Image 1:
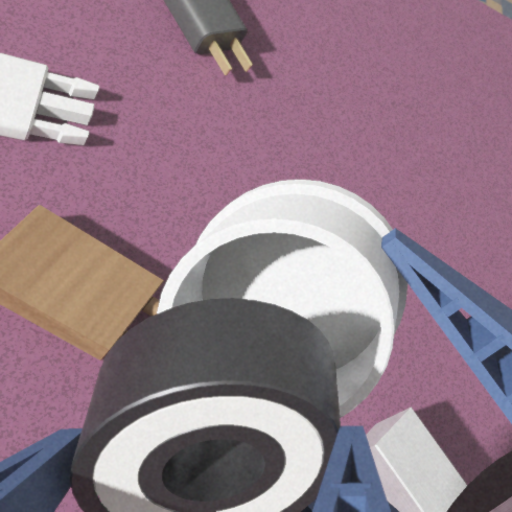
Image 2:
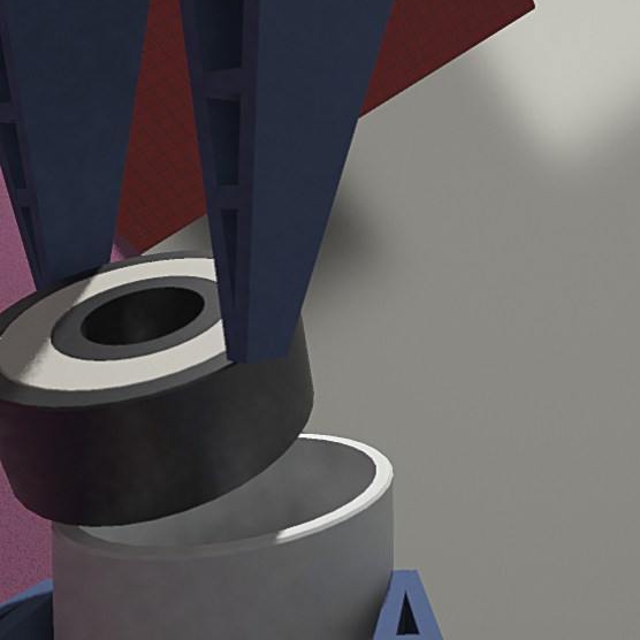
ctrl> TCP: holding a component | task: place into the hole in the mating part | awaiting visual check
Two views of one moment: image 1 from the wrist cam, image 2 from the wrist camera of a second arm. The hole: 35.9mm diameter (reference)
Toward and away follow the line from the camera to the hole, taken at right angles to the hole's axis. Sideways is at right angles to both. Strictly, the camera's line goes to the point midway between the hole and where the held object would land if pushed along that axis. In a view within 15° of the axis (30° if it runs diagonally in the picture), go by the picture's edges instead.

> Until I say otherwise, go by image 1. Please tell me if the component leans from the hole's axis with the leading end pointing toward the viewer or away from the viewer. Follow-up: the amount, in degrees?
12° toward
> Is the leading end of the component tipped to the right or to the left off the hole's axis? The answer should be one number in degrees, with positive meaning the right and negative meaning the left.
-19
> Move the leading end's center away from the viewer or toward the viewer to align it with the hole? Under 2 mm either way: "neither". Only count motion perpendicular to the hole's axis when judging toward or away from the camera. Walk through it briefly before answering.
Image 1: leading end at (222, 381), hole at (276, 331)
Image 2: leading end at (172, 419), hole at (236, 481)
Let g be the gap along the axis, d the offset away from image 1's camera, and s the offset to the right in image 1
s ≈ -3.7 mm
In image 1 it looks 10.1 mm out along the axis: 0.48 g + 0.87 d + 0.03 s = 10.1
In image 2 it looks 8.8 mm out along the axis: 0.94 g - 0.05 d - 0.34 s = 8.8
Solving: g = 8.4 mm, d = 7.1 mm
Final answer: toward
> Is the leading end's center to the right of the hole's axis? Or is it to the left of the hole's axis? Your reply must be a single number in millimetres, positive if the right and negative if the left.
-3.7
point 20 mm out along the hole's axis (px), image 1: (243, 395)
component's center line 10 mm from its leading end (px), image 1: (217, 435)
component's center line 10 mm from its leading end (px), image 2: (155, 355)
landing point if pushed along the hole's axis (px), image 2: (173, 482)
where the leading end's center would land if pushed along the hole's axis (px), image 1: (238, 355)
